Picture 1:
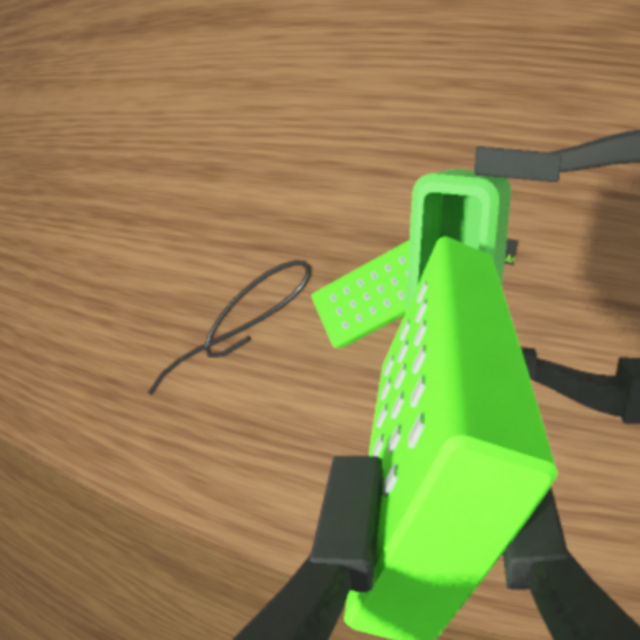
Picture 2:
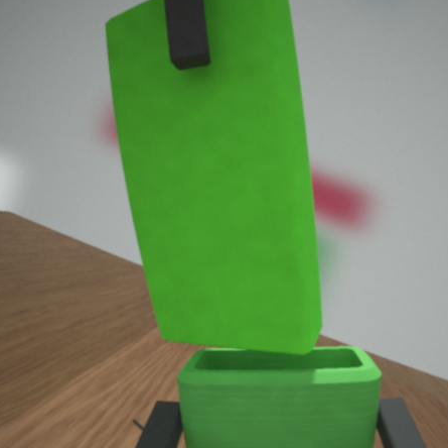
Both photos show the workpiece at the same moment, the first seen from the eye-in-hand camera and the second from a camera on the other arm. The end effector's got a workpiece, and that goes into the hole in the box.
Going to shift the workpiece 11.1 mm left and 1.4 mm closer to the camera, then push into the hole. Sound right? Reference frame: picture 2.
No. That move goes the wrong way. Tilt the workpiece's back end 6° right and 14° farther from the camera, pivoting on its tip. Turn it 19° counterclockwise, as seen from its back end. Shift the workpiece 11.1 mm right and 1.4 mm closer to the camera. Then guide it straight in.
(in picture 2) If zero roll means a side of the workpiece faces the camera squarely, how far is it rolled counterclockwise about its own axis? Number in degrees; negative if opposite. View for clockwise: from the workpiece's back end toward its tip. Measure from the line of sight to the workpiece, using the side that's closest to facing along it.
-29
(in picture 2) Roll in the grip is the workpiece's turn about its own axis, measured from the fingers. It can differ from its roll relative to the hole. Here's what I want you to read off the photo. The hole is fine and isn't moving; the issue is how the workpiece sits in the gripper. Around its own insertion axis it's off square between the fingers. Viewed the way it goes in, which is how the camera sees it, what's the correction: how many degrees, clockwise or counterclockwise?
24 degrees counterclockwise
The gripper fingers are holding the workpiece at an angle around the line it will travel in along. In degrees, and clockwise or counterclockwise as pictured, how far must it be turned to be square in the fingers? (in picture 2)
24 degrees, counterclockwise
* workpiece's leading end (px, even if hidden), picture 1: x=435, y=315
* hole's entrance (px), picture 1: x=446, y=272
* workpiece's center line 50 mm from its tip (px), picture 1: x=437, y=410
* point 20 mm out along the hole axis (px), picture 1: x=430, y=289
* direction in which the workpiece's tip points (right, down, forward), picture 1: [0.01, -0.34, 0.94]
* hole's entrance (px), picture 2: x=278, y=359
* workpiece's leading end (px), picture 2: x=239, y=334
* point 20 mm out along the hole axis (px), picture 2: x=277, y=290
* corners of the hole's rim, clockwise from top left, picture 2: x=204, y=350, x=352, y=347, x=365, y=367, x=192, y=369
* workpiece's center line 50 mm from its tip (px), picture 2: x=210, y=154
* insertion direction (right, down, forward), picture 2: [0.02, 0.99, 0.15]
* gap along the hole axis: 7.2 mm
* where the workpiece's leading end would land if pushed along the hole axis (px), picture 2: x=240, y=358
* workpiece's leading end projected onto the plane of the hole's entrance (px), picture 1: x=441, y=308
